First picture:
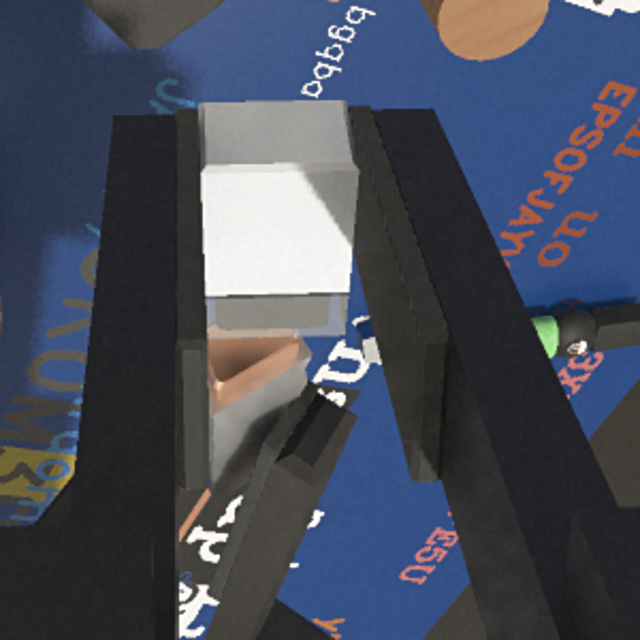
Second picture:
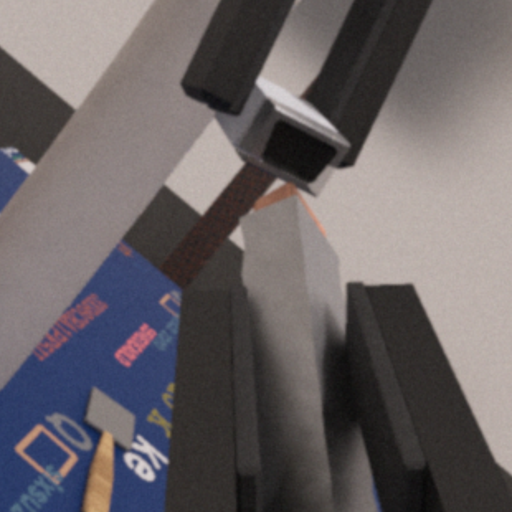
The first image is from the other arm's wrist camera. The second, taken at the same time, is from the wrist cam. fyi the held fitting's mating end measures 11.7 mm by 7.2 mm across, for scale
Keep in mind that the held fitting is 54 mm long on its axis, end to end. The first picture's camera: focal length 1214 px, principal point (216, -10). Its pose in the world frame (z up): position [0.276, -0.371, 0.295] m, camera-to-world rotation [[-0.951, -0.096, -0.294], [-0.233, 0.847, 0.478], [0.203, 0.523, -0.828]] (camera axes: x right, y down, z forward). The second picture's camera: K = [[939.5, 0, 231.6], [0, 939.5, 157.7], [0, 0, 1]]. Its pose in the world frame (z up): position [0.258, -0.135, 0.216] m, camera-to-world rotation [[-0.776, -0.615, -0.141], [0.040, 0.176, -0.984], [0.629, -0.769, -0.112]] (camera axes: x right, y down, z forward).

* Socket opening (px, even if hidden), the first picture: (270, 301)
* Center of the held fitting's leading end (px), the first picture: (244, 338)
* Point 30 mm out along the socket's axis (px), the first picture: (264, 470)
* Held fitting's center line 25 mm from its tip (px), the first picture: (241, 400)
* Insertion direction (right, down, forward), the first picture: [0.00, -0.83, -0.56]
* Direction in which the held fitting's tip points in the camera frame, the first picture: [0.00, -0.57, -0.82]
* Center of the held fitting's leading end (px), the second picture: (287, 212)
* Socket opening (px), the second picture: (297, 153)
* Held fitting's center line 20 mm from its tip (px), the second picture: (298, 316)
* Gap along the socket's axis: 13.1 mm
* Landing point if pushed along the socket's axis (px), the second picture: (266, 179)
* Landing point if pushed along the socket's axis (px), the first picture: (246, 259)
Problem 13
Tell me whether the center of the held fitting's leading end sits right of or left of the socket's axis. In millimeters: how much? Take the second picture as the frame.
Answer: Left, 5.1 mm
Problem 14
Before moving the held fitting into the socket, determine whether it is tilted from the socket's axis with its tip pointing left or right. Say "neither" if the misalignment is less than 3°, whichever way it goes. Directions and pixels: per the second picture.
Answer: Right
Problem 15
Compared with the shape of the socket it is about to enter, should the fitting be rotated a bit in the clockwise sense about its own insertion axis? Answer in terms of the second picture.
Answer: No
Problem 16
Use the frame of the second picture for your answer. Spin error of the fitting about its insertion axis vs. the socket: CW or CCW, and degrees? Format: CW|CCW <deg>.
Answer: CW 29
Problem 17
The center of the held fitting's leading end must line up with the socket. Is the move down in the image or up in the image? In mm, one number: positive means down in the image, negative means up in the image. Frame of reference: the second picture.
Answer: -4.1
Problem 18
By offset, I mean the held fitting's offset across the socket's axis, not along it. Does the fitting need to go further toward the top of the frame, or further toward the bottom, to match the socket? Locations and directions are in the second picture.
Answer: Further toward the top
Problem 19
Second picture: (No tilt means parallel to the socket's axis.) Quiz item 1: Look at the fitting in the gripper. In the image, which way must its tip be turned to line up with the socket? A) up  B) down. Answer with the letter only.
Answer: B
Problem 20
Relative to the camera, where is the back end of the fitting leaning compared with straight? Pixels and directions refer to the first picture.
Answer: Away from the camera
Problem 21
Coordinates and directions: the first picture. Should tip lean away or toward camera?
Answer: away
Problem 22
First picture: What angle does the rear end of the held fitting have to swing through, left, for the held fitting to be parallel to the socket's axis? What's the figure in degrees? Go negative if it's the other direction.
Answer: -1
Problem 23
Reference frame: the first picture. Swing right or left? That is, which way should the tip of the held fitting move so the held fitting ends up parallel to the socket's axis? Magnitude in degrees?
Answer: Left, 1°
